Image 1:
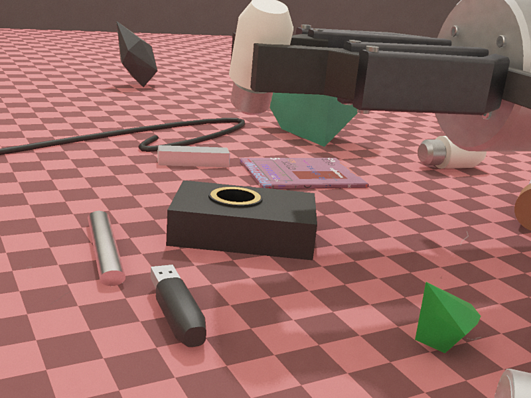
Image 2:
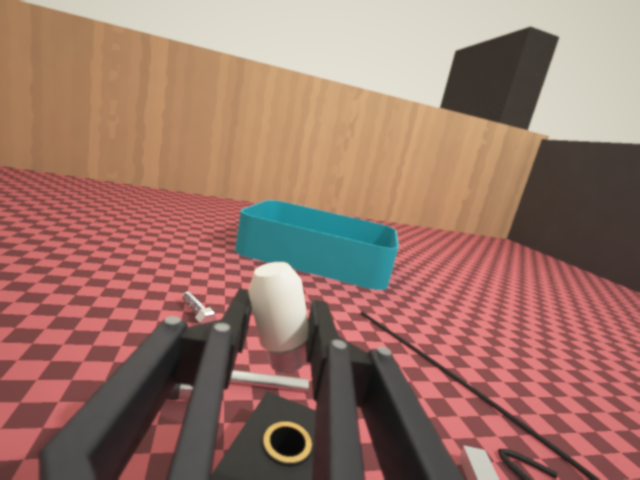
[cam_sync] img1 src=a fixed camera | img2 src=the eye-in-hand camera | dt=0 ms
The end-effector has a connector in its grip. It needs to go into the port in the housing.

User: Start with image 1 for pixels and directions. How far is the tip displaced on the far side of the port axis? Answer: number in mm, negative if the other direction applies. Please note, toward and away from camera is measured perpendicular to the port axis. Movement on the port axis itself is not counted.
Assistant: -6
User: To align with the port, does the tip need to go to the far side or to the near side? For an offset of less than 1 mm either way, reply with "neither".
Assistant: Far side
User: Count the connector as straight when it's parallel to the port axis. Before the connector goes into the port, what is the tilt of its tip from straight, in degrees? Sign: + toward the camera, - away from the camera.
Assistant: -18°
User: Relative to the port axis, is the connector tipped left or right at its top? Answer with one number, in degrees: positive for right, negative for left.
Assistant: 6
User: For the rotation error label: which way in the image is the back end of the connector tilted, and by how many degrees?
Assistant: Right, 6°
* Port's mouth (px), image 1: (235, 195)
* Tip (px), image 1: (249, 107)
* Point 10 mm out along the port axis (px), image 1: (237, 173)
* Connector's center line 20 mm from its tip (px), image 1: (257, 64)
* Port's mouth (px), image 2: (287, 440)
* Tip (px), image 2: (290, 364)
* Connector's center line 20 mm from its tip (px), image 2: (282, 323)
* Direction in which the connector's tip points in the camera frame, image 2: [0.14, 0.95, 0.28]
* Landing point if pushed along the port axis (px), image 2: (274, 441)
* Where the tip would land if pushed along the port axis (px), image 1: (241, 200)
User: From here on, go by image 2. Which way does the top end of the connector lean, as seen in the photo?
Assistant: Left
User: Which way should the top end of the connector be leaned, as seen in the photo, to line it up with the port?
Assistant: Right
